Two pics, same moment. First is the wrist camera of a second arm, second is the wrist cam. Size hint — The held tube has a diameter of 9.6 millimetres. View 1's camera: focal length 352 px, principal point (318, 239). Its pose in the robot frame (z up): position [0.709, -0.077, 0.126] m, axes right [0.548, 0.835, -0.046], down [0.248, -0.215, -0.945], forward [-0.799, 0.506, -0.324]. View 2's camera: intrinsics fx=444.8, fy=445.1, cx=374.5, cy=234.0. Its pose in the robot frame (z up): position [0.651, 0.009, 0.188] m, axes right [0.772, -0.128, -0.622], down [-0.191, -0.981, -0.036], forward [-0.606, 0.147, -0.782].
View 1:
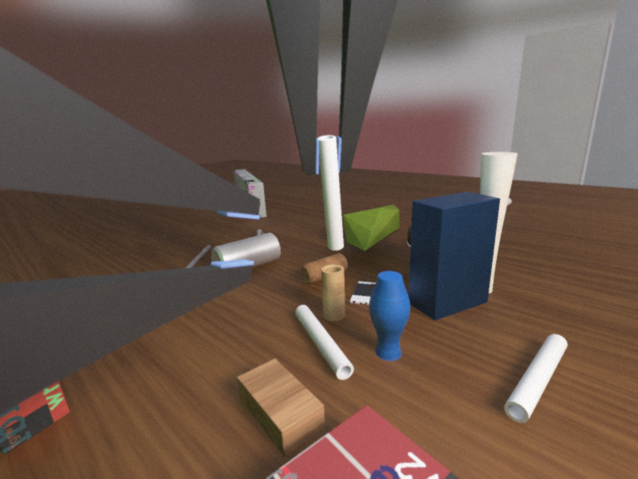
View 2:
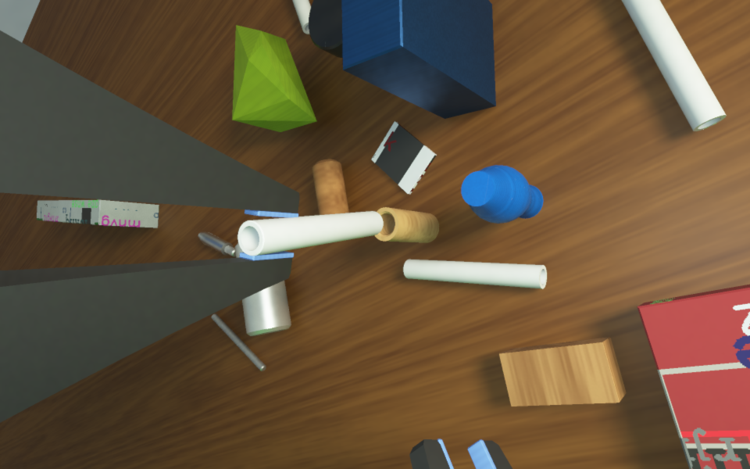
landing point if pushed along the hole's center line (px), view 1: (336, 273)
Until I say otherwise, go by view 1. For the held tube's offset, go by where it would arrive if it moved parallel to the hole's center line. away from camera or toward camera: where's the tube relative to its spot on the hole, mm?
toward camera, 7.5 mm
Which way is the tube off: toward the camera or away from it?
Toward the camera, 7.5 mm.
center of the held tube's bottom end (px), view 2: (372, 223)
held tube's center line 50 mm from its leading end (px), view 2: (288, 233)
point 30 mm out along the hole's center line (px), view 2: (337, 219)
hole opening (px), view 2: (384, 224)
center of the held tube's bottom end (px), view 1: (335, 246)
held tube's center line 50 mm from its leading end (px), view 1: (329, 166)
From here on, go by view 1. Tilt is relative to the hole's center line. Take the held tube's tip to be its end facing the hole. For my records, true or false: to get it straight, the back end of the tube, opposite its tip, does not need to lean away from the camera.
False
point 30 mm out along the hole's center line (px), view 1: (330, 224)
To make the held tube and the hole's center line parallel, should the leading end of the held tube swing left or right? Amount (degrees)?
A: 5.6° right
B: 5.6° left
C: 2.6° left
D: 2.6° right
C
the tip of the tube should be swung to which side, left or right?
left
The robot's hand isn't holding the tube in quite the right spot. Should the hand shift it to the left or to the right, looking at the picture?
It should shift it to the left.
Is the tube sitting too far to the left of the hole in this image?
No
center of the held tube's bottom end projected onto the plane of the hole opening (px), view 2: (399, 225)
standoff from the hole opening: 18.2 mm
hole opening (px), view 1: (332, 268)
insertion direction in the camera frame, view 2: [0.62, 0.04, 0.78]
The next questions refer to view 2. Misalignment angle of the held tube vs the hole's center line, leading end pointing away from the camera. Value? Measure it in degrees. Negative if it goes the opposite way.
+9.6
